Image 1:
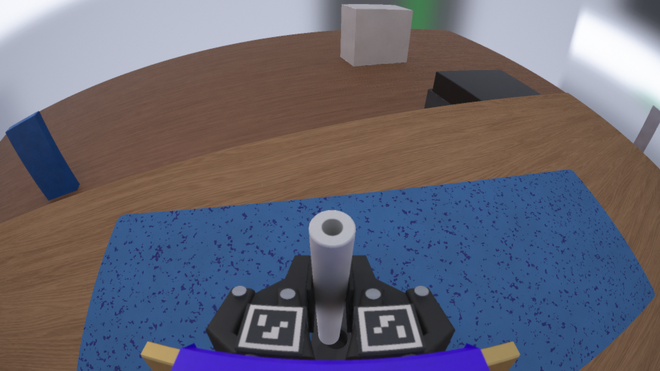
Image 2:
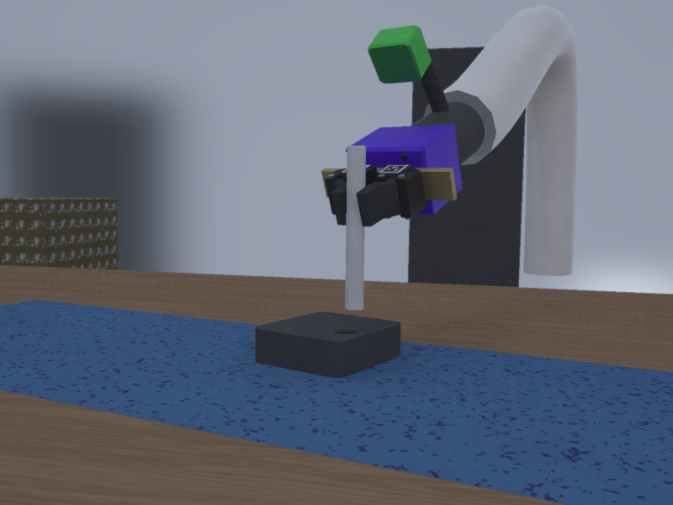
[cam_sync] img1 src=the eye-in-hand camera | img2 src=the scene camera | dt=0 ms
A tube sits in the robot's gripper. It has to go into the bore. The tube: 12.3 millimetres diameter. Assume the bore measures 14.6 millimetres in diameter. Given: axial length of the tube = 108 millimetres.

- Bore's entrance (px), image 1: (336, 338)
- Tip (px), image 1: (328, 335)
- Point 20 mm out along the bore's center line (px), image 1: (337, 330)
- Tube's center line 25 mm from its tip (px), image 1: (329, 323)
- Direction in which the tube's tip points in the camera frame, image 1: [-0.01, 0.72, 0.70]
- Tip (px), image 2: (354, 308)
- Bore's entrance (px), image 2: (346, 331)
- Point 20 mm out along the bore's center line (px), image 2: (346, 302)
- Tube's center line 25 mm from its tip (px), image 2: (354, 271)
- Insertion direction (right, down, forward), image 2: [-0.02, 1.00, 0.08]
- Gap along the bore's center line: 16 mm
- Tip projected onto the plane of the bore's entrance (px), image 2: (353, 331)
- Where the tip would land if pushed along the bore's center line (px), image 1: (328, 341)

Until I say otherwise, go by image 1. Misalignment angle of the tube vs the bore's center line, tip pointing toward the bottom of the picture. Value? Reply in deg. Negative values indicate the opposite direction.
0

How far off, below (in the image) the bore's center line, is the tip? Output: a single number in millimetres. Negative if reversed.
+2
